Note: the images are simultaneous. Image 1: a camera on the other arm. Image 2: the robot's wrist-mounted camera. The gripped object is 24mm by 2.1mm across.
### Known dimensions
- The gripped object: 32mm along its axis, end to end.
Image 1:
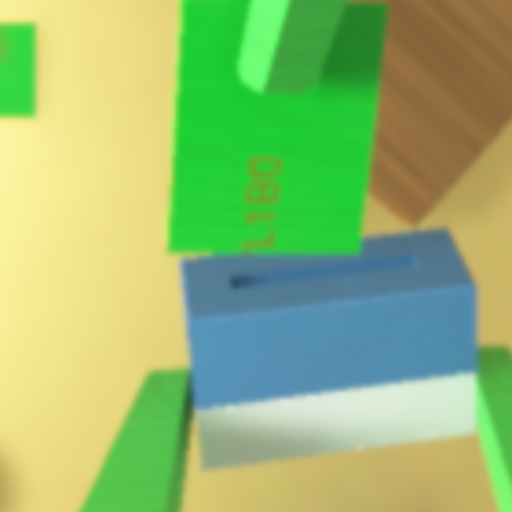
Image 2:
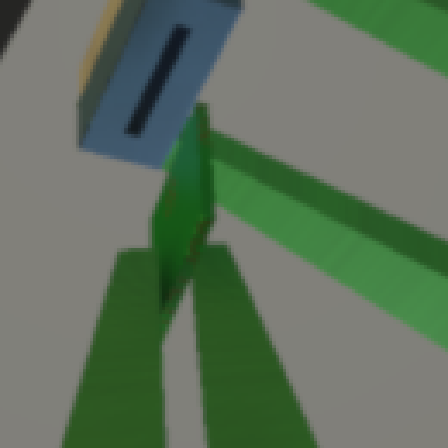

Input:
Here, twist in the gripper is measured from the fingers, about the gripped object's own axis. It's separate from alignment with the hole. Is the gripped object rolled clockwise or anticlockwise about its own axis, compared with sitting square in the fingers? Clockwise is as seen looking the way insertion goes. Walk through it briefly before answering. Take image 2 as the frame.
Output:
Across its leading end, its midline runs from (172, 160) to (184, 163)
Square in the fingers, that would run from (172, 162) to (185, 161)
So it's rolled about 22° clockwise
=> clockwise

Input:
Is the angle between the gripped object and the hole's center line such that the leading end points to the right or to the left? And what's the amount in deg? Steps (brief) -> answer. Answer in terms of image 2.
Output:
Leading end at (178, 161)
30 mm back along its center line: (181, 274)
If it were straight, that would be at (187, 302)
The difference has a component of 5.0 px to the left
At about 6.92 px/mm, that's 5.0 / 6.92 = 0.7 mm
Its tail end leans asin(0.7 / 30) = 1° that way, so its leading end points to the right
=> right, 1 degree

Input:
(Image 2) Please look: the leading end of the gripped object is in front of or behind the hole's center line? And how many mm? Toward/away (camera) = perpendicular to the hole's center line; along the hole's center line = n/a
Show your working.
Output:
Image 2: leading end at (178, 161), hole at (156, 82)
Image 1: leading end at (263, 251), hole at (324, 271)
Let g be the gap along the axis, d the offset away from image 2's camera, and s the offset to the right in image 2
s ≈ 3.0 mm
In image 2 it looks 13.3 mm out along the axis: 0.63 g + 0.78 d - 0.01 s = 13.3
In image 1 it looks 2.8 mm out along the axis: 0.84 g - 0.28 d - 0.46 s = 2.8
Solving: g = 8.4 mm, d = 10.3 mm
=> behind, 10.3 mm

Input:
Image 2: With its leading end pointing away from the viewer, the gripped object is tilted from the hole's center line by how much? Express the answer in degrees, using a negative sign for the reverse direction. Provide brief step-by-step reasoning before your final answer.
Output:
Leading end at (178, 161)
30 mm back along its center line: (181, 274)
If it were straight, that would be at (187, 302)
The difference has a component of 25.0 px toward the viewer
At about 4.68 px/mm, that's 25.0 / 4.68 = 5.3 mm
Its tail end leans asin(5.3 / 30) = 10° that way, so its leading end points away from the viewer
=> 10

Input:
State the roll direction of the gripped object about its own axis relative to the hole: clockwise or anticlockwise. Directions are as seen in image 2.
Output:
anticlockwise

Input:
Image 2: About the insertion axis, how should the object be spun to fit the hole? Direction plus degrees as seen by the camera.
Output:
CW 2°

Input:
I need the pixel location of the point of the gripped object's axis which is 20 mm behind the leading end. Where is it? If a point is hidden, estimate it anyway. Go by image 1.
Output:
(277, 97)

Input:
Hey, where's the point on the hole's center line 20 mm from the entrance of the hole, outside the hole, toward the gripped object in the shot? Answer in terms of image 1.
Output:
(317, 135)

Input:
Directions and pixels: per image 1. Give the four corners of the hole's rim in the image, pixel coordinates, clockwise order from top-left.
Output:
(229, 276), (413, 254), (418, 265), (231, 288)

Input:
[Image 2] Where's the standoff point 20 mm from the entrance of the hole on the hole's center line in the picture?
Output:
(160, 164)

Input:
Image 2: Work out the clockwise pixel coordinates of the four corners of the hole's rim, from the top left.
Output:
(175, 23), (192, 28), (139, 137), (123, 133)

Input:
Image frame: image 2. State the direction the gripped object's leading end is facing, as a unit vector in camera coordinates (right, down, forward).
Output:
[0.00, -0.43, 0.90]

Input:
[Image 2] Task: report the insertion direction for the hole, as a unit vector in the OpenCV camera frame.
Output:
[-0.03, -0.59, 0.81]

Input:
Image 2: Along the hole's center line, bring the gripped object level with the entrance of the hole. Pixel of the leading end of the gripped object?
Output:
(176, 128)

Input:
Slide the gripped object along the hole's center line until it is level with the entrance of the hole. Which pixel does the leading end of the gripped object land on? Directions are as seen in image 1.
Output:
(267, 307)

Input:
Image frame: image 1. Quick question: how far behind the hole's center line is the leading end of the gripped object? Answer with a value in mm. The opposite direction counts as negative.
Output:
-7.7

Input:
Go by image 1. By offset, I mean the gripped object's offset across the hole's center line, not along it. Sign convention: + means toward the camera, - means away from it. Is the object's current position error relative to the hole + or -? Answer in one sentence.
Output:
The error is +.
